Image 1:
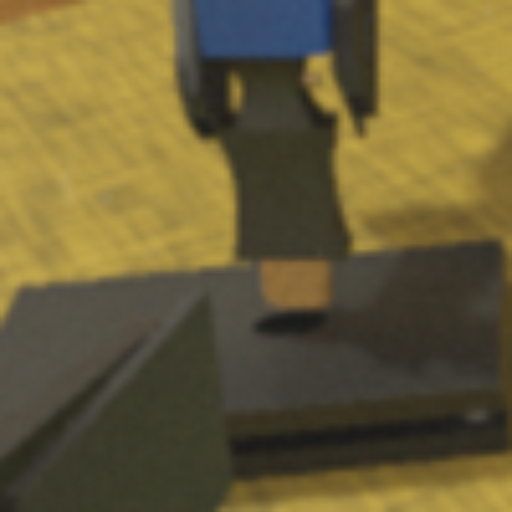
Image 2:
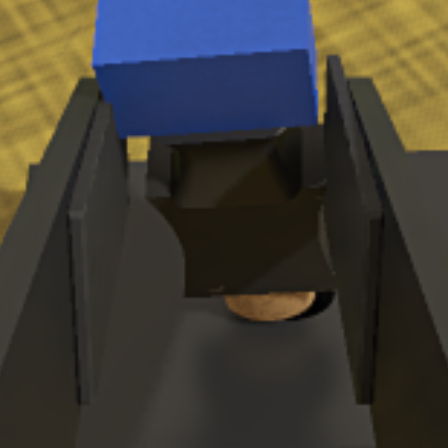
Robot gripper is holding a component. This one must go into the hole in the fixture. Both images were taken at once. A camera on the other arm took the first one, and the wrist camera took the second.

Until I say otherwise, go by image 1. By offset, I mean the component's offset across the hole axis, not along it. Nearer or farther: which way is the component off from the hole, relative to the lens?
Farther
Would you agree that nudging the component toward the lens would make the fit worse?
No
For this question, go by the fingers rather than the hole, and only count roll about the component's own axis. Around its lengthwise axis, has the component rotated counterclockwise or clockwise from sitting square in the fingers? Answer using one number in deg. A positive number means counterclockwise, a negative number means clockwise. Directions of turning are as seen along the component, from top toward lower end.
-1
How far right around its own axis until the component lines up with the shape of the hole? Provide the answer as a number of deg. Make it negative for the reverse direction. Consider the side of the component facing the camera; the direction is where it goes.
2
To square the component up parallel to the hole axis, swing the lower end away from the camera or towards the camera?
away
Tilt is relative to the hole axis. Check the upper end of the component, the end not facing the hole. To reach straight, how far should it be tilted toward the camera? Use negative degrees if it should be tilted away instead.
5°
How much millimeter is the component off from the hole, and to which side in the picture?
2.5 mm to the right
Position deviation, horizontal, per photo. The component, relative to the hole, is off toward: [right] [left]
Right
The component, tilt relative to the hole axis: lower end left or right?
left
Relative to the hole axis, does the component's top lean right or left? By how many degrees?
7° right
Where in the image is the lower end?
(299, 299)
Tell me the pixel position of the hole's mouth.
(290, 322)
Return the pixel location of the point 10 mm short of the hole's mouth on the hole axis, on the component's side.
(277, 273)
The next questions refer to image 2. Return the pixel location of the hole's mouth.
(285, 294)
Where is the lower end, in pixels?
(270, 298)
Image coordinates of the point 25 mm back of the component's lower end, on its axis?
(245, 197)
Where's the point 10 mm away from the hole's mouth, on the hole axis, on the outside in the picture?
(284, 250)
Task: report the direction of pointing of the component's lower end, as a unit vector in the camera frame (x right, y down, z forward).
[0.14, 0.55, 0.82]
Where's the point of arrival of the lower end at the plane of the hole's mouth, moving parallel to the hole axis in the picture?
(270, 310)
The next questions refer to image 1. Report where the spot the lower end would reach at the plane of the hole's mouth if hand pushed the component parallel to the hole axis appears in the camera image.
(303, 314)
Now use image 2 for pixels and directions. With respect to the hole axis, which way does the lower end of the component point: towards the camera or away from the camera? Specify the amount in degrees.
6° away
